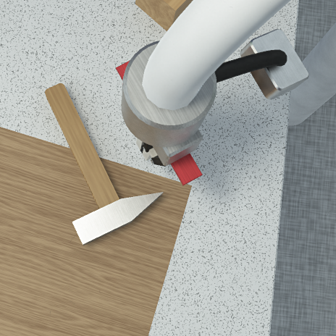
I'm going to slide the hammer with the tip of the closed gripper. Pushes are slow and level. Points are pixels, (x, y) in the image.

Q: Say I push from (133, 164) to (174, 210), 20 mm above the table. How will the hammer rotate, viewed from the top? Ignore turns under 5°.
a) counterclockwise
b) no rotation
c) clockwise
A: c
